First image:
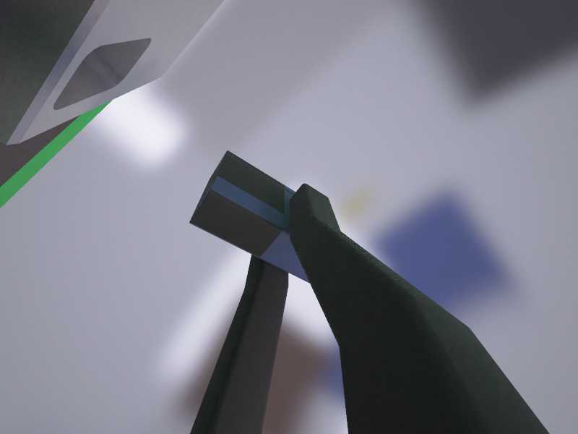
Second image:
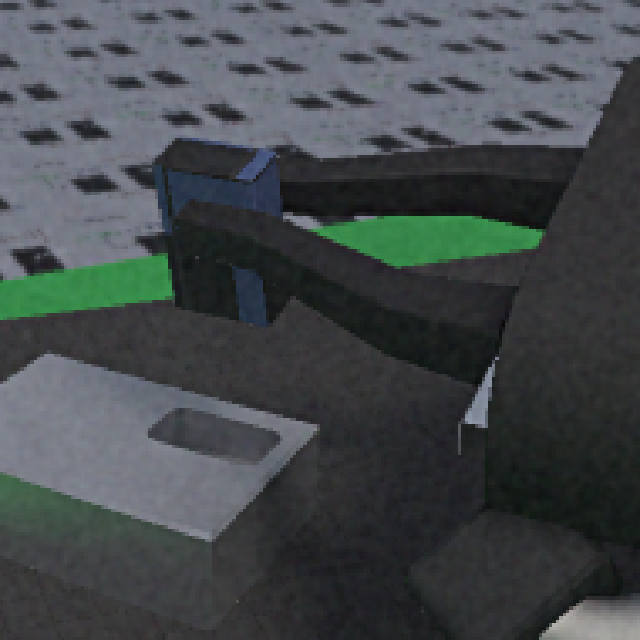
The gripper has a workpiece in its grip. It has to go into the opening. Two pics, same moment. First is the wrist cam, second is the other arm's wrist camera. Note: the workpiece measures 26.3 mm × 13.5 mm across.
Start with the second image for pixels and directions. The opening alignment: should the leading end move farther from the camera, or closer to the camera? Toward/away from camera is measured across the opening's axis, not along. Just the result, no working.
closer

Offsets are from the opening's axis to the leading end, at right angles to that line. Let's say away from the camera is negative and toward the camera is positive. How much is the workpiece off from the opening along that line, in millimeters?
-2.1 mm

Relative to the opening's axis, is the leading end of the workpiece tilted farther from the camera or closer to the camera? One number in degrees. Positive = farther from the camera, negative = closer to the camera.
11.3

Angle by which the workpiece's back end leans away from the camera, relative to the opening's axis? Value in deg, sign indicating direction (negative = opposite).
-11.3

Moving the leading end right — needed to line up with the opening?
no

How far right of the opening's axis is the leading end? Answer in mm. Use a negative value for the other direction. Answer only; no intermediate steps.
4.1

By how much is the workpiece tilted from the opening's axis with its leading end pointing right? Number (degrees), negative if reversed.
7.2

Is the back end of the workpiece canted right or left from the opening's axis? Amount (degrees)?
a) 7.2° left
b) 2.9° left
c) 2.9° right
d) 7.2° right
a
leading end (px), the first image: (209, 183)
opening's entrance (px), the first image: (108, 70)
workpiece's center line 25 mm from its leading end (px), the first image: (280, 223)
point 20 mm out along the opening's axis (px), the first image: (174, 130)
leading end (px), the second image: (232, 302)
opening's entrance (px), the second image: (214, 435)
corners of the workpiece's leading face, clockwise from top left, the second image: (198, 277), (293, 296), (269, 328), (172, 307)
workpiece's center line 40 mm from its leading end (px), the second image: (213, 160)
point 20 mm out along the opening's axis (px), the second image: (215, 365)
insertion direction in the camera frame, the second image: [-0.01, 0.94, 0.34]
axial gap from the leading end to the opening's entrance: 36.5 mm
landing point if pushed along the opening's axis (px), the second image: (230, 431)
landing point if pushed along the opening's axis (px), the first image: (94, 83)
